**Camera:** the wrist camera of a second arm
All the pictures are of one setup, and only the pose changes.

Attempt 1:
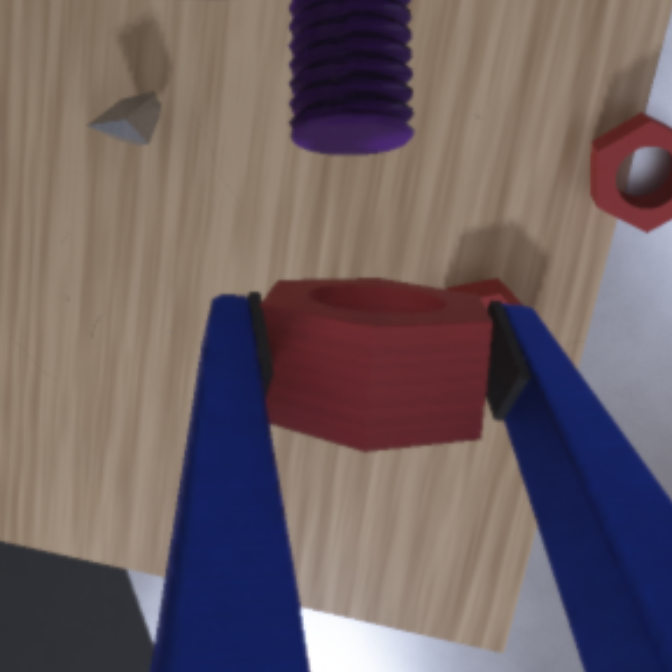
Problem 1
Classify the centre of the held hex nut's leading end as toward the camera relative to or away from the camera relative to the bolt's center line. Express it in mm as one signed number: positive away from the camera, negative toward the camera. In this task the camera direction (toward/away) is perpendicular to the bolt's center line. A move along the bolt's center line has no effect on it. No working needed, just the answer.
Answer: -4.6

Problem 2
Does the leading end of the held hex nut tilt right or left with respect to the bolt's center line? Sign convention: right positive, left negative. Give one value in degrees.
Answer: 5

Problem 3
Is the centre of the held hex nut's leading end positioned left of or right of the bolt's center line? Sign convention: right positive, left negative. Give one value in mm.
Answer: 3.3

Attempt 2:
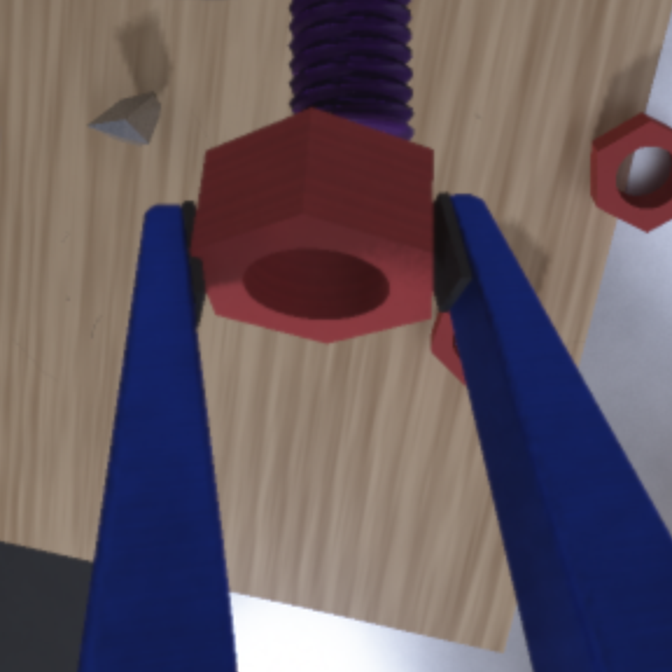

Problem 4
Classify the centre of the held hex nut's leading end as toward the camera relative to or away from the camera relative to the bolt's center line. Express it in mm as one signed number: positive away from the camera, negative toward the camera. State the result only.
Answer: -7.1

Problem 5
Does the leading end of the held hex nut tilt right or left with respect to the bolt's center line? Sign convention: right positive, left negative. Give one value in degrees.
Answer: 4

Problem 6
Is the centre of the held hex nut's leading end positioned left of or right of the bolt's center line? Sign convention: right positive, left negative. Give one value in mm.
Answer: -4.4

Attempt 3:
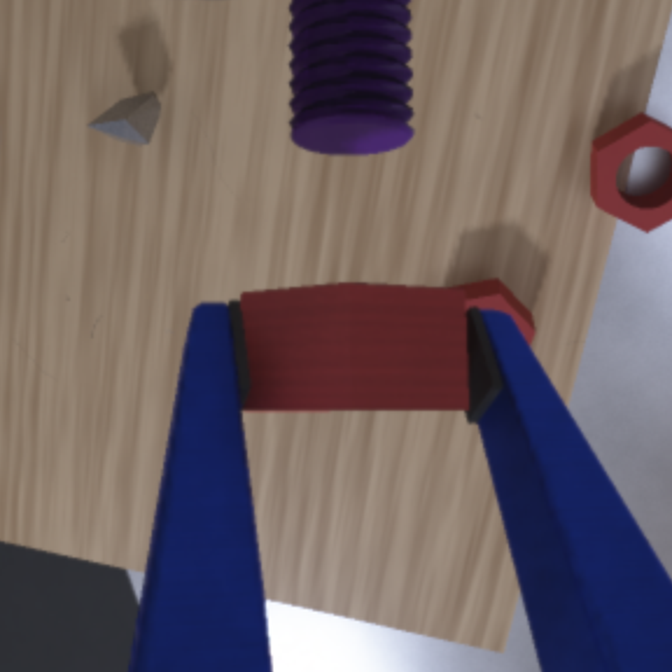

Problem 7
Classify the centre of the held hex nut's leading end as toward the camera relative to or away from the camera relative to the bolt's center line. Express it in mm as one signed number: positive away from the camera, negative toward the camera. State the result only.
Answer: 0.0

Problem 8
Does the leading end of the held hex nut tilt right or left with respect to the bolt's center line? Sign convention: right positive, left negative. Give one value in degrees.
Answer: 0

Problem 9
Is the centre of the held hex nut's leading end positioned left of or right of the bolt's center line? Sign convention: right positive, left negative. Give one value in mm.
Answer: 0.0

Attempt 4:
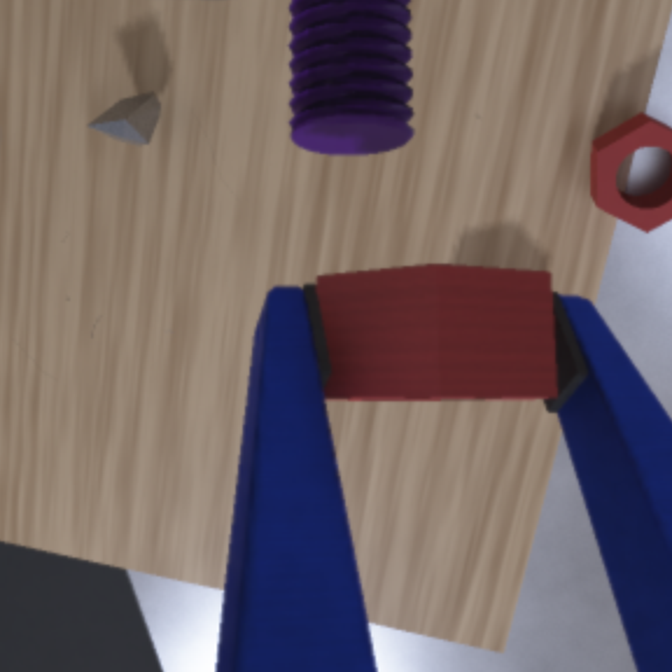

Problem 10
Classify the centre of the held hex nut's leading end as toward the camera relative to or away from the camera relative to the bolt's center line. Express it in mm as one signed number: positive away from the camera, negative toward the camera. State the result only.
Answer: -4.7

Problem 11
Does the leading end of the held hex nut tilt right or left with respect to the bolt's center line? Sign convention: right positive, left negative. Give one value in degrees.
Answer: 0

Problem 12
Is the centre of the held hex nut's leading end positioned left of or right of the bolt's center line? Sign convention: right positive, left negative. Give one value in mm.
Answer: 11.3

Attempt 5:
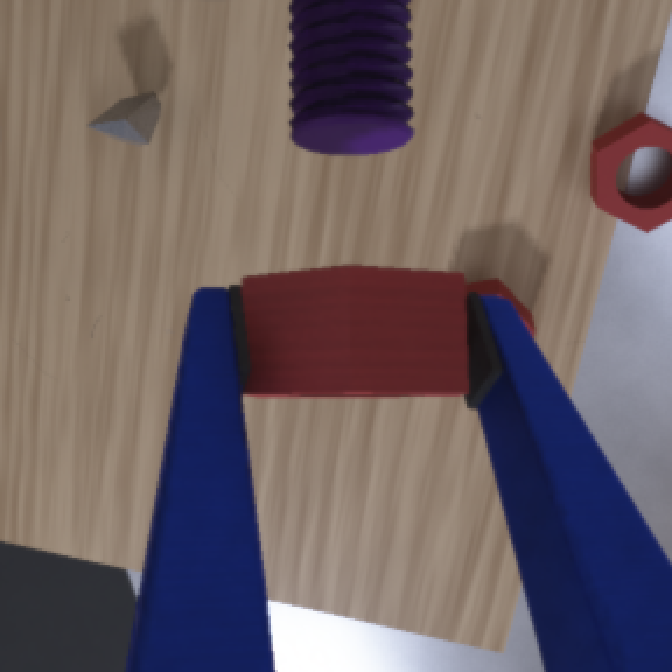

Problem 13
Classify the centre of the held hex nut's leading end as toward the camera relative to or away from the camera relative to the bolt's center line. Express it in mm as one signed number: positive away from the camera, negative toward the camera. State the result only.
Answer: 0.0

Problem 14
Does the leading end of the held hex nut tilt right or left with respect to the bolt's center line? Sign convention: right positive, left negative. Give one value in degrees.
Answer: 0

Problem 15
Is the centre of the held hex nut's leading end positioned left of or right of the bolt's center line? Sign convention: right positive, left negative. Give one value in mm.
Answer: 0.0
